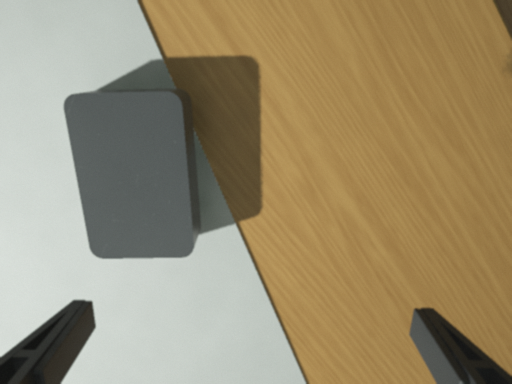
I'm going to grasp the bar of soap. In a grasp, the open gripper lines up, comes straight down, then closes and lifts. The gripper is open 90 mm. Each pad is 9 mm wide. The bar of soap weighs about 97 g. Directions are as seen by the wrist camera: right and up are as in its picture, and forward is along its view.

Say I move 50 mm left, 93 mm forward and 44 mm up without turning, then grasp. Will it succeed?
Yes.

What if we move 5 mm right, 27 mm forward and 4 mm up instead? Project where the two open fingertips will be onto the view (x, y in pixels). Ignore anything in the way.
(143, 277) and (394, 283)

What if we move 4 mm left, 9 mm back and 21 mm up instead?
(65, 242) and (410, 250)
